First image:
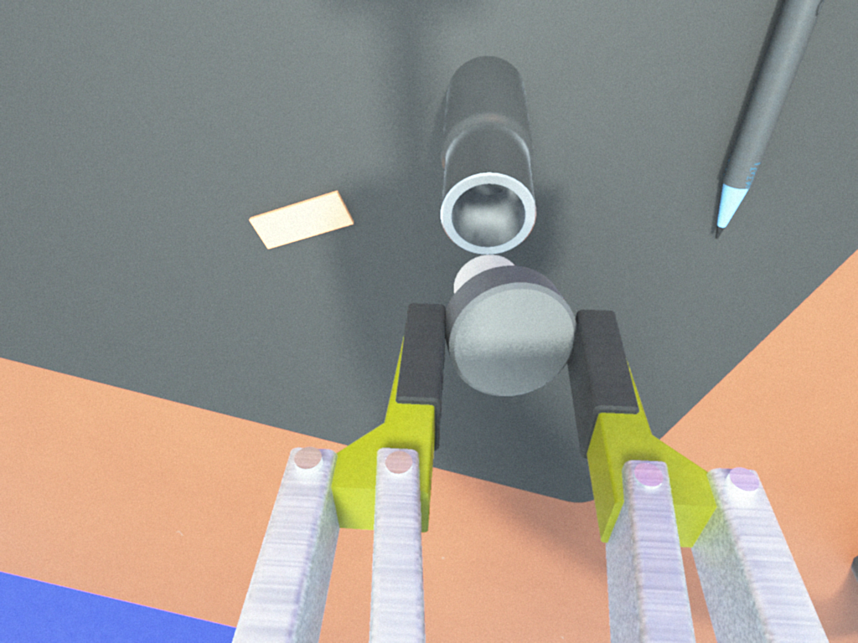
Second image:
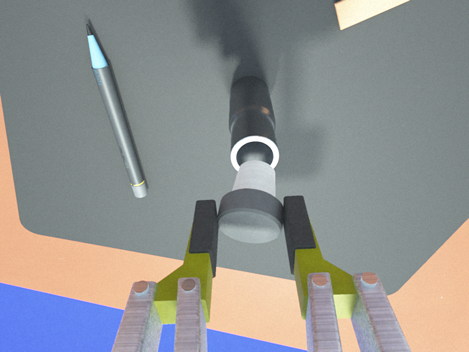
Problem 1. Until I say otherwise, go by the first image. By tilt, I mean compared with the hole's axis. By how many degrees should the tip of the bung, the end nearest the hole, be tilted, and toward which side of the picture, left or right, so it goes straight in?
11° to the right

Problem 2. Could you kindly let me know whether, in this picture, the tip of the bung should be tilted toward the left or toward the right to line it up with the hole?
The tip should be tilted toward the right.

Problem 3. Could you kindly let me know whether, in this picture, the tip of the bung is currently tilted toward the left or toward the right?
The tip is tilted toward the left.

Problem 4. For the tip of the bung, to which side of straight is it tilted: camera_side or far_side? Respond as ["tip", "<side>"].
["tip", "far_side"]

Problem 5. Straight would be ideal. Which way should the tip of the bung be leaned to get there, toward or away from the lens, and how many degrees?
Toward the lens, 14°

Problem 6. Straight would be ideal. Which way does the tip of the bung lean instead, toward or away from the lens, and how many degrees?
Away from the lens, 14°

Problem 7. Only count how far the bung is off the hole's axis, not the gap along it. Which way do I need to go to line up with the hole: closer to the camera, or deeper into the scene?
Closer to the camera.
